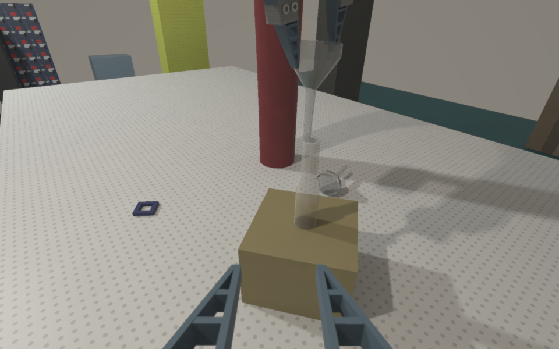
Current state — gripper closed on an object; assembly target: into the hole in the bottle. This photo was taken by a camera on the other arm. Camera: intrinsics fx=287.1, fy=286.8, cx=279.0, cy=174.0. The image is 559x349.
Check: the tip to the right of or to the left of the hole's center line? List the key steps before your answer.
Tip at x=306, y=139, hole at x=311, y=140
Gap along the axis ≈ 0.7 mm
Pushed straight in, it lands at x=306, y=140
Its miss has a component of 5.2 px to the left
Scale that way ≈ 1.1 px/mm
Offset = 5.2 / 1.1 = 4.7 mm
=> Left
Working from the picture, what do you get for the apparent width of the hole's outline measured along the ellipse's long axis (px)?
11 px
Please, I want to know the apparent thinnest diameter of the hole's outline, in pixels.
4 px
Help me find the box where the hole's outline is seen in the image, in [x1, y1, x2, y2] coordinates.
[306, 138, 317, 142]
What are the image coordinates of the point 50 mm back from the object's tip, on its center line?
x=311, y=83
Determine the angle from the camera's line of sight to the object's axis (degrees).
68°
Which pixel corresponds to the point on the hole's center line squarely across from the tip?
x=311, y=139
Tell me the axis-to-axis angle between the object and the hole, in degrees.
1°
